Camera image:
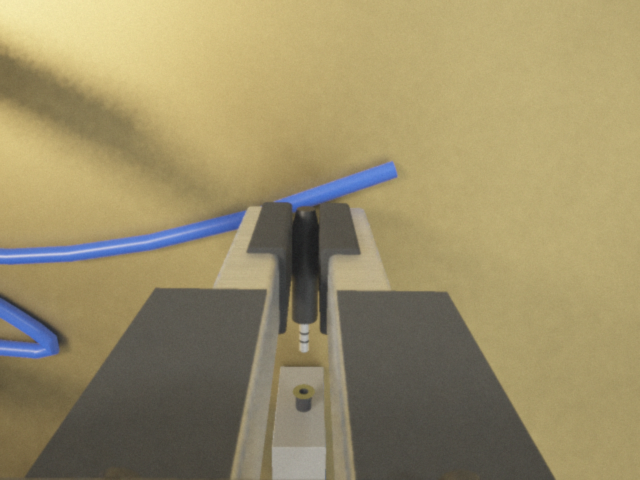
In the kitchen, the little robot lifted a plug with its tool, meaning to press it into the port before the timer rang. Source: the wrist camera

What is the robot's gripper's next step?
It's lined up and straight, so slide it straight in.
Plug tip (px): (304, 350)
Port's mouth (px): (303, 391)
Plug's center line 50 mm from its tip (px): (305, 223)
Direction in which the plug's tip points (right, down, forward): [-0.02, 0.93, 0.36]
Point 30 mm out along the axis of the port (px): (304, 324)
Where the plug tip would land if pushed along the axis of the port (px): (303, 391)
